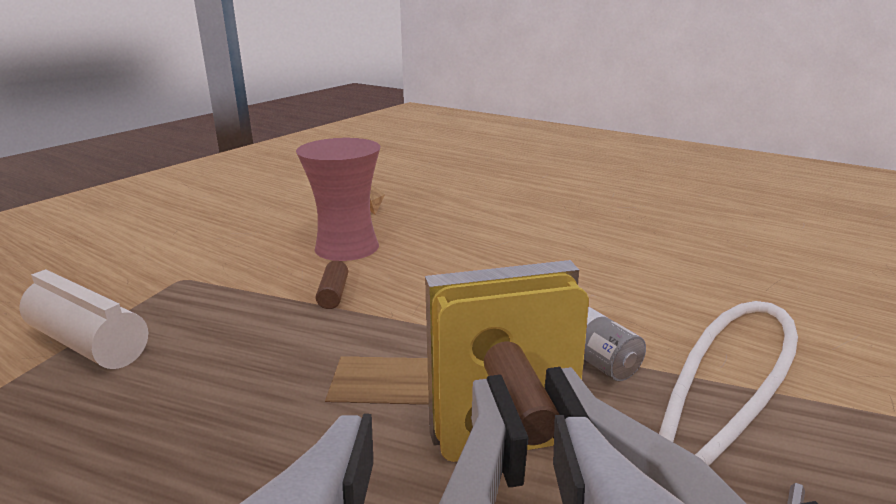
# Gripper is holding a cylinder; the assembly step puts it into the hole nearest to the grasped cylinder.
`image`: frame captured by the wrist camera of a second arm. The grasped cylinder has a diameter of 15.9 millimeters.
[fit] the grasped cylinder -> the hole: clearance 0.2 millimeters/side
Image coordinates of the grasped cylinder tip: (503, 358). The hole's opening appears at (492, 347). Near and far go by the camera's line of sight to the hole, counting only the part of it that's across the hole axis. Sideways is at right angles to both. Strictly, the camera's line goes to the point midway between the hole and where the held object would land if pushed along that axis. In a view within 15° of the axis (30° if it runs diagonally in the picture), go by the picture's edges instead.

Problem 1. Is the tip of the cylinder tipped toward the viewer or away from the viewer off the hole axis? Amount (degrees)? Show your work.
If it were straight, the cylinder would be seen about 38° from end-on
It's seen about 37° from end-on
Its tail end leans 38 - 37 = 1° toward the viewer, so its tip points away from the viewer
Answer: Away, 1°
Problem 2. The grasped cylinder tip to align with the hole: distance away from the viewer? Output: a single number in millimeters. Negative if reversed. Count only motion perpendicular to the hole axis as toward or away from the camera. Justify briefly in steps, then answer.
Tip at (503, 358), hole at (492, 347)
Gap along the axis ≈ 14.2 mm
Pushed straight in, it lands at (492, 338)
Its miss has a component of 7.3 px toward the viewer
Scale that way ≈ 2.02 px/mm
Offset = 7.3 / 2.02 = 3.6 mm
Answer: +3.6
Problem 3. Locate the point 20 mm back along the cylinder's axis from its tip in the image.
(519, 389)
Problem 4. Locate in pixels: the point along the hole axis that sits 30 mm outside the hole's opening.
(515, 391)
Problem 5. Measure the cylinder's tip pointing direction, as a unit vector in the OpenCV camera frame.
[-0.20, -0.40, 0.89]
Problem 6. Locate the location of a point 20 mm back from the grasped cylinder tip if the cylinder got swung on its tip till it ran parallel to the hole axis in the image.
(520, 389)
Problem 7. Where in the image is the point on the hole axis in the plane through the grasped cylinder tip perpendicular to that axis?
(502, 367)
